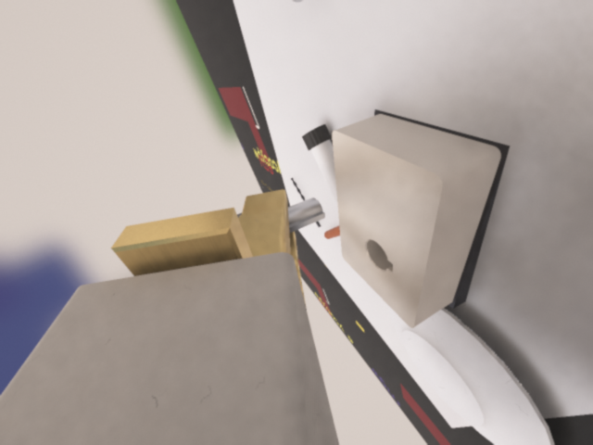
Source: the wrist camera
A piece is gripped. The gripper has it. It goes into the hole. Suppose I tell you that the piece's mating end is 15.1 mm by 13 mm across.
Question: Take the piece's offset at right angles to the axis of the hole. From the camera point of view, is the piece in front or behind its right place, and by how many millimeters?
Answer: Behind, 29 mm
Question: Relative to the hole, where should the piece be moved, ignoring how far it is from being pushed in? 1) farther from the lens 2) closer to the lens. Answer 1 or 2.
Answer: 2
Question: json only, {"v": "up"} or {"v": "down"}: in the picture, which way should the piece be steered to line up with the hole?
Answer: {"v": "down"}
